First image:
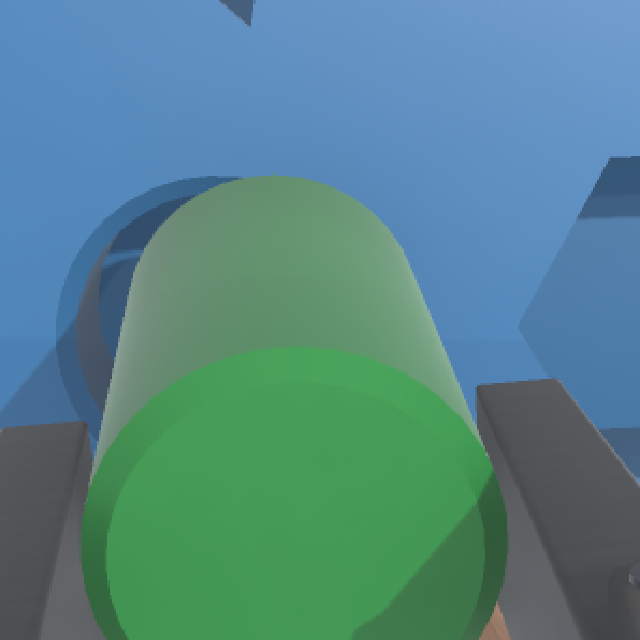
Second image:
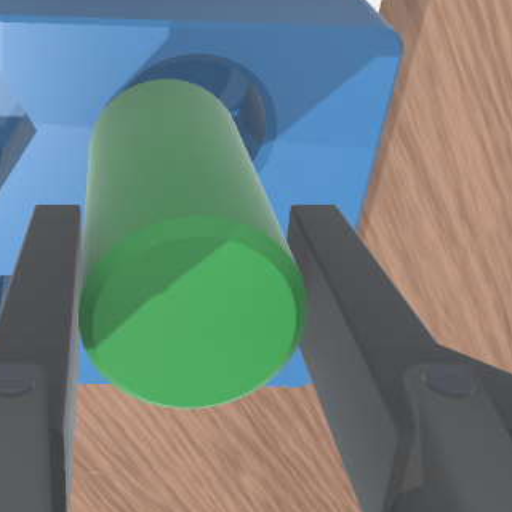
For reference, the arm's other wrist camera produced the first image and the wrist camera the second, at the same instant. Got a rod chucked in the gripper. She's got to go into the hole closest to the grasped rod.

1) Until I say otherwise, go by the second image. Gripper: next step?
Tilt the rod's tail end 7° away from the viewer, pivoting on its tip. Move the rod 0.7 cm to the right and 0.1 cm toward the viewer. Then guide it straight in.
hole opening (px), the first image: [220, 340]
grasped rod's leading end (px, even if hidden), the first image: [274, 315]
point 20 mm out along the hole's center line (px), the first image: [213, 373]
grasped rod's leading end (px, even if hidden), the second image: [163, 149]
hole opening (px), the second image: [192, 135]
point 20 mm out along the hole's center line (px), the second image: [203, 181]
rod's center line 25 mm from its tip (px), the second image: [171, 197]
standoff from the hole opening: 0.2 cm
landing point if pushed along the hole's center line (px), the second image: [162, 145]
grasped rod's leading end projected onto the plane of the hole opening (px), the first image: [274, 313]
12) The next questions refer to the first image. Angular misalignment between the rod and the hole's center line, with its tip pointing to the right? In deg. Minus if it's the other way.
-2
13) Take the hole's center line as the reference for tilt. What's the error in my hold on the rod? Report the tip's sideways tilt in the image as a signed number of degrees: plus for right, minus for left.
-2°
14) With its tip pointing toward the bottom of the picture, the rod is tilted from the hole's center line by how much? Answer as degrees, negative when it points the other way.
-7
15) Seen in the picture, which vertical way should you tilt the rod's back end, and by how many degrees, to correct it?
Up, 7°
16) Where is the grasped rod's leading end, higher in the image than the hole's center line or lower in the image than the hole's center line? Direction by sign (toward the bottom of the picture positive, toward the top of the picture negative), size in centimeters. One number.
-0.3
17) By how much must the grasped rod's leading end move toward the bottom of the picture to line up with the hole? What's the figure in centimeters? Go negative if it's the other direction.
0.3
